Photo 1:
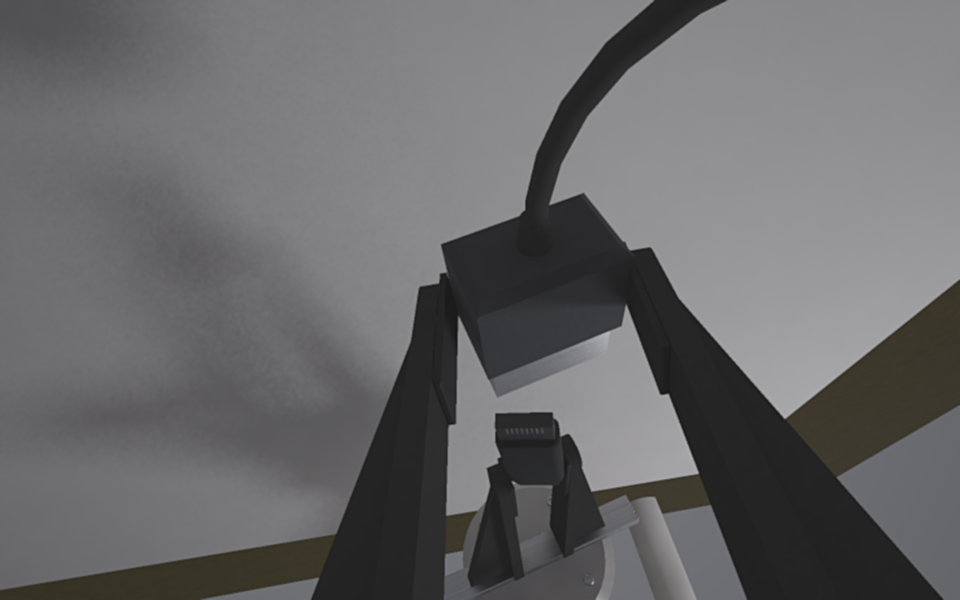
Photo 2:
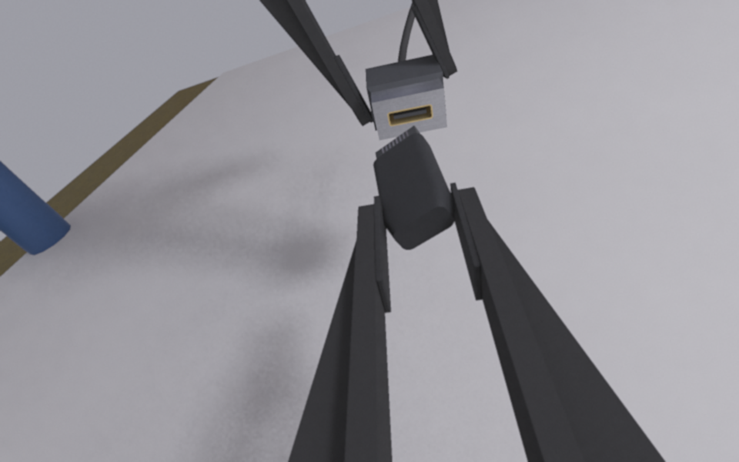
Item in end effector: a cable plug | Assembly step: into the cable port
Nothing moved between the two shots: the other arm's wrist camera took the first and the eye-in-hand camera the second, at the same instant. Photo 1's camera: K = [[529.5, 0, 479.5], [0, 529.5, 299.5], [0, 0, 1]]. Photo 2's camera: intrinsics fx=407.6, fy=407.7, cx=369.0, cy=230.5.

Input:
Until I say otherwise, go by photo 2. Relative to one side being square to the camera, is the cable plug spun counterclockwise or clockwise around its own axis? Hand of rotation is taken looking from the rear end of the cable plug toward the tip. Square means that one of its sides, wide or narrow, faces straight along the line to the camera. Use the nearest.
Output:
Counterclockwise

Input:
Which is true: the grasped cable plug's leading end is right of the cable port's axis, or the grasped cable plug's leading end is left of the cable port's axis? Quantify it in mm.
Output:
6 mm left

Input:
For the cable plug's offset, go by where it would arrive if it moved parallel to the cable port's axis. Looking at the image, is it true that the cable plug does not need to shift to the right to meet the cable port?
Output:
No

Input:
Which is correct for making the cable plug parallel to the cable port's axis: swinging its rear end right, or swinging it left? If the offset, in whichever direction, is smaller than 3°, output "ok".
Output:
Left

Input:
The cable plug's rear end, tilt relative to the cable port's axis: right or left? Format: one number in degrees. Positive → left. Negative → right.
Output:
-4

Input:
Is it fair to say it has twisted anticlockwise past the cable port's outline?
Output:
Yes

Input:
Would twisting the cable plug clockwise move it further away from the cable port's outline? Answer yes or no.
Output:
No

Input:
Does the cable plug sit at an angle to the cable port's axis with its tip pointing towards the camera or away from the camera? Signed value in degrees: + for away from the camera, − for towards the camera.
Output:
1

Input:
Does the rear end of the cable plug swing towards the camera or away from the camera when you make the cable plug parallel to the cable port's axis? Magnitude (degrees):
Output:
1° away

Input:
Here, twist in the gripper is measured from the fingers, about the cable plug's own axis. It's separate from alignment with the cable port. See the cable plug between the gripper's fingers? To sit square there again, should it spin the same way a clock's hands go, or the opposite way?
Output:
It should spin the same way as a clock's hands, by 25°.

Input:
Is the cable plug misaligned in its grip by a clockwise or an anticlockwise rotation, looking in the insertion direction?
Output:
Anticlockwise

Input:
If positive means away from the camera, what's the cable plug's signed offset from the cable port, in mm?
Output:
-4 mm
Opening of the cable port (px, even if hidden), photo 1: (537, 347)
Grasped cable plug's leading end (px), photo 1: (523, 419)
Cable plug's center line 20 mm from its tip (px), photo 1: (530, 447)
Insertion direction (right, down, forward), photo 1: [-0.10, -0.60, -0.80]
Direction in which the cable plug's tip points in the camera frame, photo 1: [-0.17, -0.58, -0.80]
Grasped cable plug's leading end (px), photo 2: (397, 143)
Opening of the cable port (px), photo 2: (410, 115)
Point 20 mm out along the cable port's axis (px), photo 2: (416, 141)
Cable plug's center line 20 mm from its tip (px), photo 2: (407, 176)
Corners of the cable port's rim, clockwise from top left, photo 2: (388, 113), (430, 105), (432, 117), (390, 125)
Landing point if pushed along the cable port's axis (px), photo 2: (392, 109)
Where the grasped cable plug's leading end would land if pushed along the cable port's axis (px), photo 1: (519, 370)

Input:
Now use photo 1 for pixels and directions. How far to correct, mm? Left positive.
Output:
-4 mm

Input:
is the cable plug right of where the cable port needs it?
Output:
no
